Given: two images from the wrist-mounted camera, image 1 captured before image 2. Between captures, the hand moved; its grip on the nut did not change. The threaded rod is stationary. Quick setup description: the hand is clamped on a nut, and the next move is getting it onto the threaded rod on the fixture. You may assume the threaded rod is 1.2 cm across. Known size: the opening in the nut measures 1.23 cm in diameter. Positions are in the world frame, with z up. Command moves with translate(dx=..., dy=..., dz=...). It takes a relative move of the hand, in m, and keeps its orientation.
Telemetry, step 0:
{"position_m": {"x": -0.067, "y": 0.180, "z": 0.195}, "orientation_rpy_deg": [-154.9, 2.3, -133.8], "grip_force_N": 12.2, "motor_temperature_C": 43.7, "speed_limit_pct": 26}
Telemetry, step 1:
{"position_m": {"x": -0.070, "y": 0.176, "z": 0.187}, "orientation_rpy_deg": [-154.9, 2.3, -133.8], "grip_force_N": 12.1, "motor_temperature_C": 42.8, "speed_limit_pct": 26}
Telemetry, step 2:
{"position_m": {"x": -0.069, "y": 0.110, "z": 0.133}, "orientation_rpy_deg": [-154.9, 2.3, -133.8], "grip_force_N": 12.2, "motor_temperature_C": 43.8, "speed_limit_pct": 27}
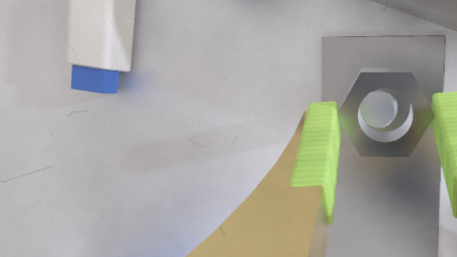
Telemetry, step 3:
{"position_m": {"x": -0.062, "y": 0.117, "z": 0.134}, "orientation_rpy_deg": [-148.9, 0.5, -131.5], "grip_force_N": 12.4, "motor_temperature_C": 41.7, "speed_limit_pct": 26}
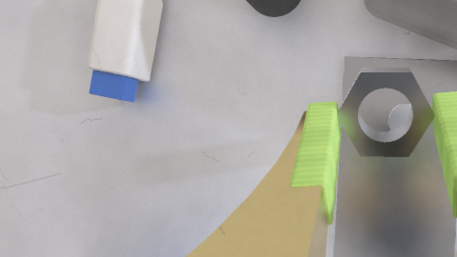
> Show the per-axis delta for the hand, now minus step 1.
{"x": 0.008, "y": -0.059, "z": -0.053}
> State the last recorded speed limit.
26%
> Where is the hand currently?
{"x": -0.062, "y": 0.117, "z": 0.134}
